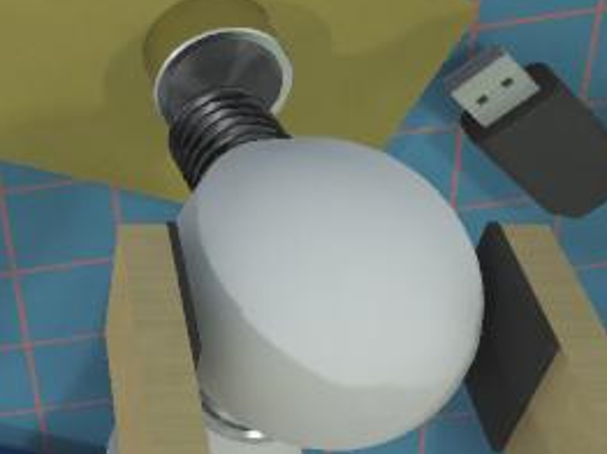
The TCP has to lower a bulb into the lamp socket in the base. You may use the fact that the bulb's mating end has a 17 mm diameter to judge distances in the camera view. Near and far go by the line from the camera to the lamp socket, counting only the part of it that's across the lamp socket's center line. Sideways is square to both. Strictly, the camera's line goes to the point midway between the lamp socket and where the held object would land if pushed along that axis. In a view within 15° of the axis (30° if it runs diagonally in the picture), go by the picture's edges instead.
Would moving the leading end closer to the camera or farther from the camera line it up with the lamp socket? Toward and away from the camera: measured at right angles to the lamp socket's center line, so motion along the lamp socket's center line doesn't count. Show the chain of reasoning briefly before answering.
Leading end at [218, 130], lamp socket at [224, 87]
Gap along the axis ≈ 2.7 mm
Pushed straight in, it lands at [214, 119]
Its miss has a component of 26.9 px farther from the camera
Scale that way ≈ 4.95 px/mm
Offset = 26.9 / 4.95 = 5.4 mm
So: Closer
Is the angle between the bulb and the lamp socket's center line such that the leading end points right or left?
Left
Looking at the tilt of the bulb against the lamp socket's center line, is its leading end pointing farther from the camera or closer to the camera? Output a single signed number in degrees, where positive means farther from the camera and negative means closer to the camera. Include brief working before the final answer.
Leading end at [218, 130]
50 mm back along its center line: [352, 349]
If it were straight, that would be at [316, 389]
The difference has a component of 24.4 px closer to the camera
At about 5.41 px/mm, that's 24.4 / 5.41 = 4.5 mm
Its back end leans asin(4.5 / 50) = 5° that way, so its leading end points farther from the camera
So: 5
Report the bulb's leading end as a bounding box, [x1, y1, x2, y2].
[170, 87, 266, 171]
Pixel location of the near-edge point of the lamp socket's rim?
[207, 43]
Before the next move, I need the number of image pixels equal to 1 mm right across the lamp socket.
6.6
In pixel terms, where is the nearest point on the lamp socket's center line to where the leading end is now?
[228, 97]
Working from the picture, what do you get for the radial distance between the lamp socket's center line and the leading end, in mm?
6.3
